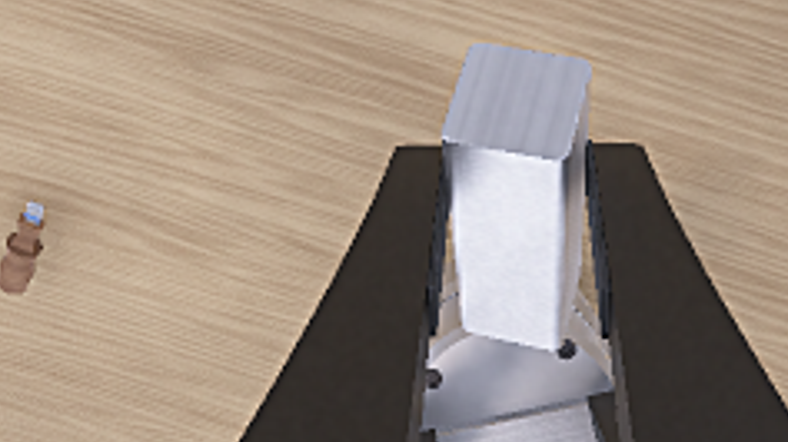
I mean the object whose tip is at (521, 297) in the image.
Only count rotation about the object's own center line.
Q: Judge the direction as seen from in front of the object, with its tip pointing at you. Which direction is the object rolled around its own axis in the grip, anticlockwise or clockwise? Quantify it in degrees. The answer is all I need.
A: anticlockwise, 13 deg
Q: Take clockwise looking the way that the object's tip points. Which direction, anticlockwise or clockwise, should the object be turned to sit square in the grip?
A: anticlockwise
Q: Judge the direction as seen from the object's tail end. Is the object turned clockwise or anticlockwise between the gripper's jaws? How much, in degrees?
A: clockwise, 13 deg
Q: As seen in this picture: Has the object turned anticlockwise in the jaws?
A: no
